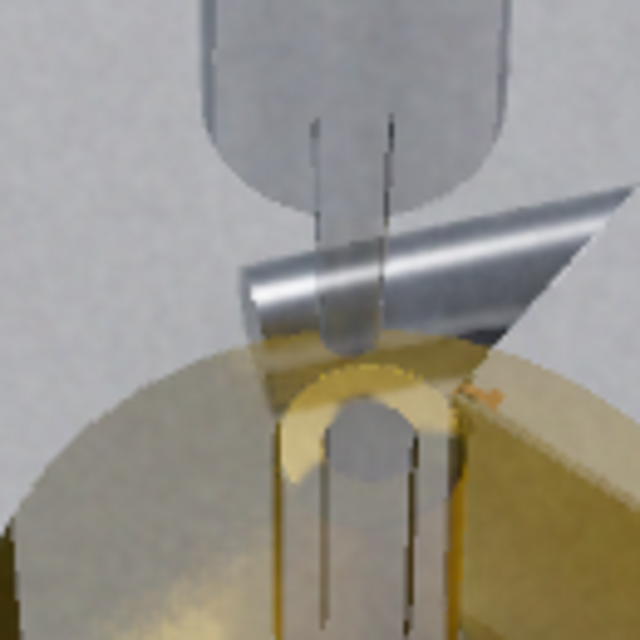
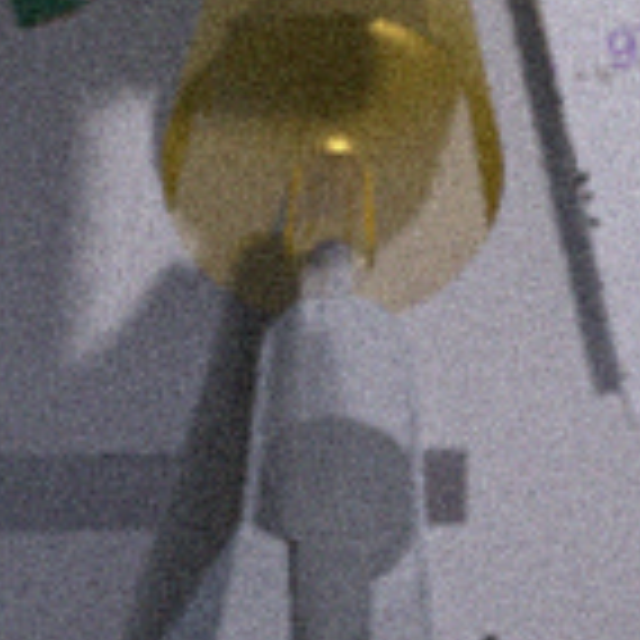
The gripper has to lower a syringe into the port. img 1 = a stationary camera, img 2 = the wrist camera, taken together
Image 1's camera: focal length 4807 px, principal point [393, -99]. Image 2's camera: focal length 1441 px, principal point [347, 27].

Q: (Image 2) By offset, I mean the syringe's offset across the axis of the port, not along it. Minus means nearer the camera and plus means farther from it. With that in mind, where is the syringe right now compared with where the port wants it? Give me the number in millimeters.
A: -4 mm
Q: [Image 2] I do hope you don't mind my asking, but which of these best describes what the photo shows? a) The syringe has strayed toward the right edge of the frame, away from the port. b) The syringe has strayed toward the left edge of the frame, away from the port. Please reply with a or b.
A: a
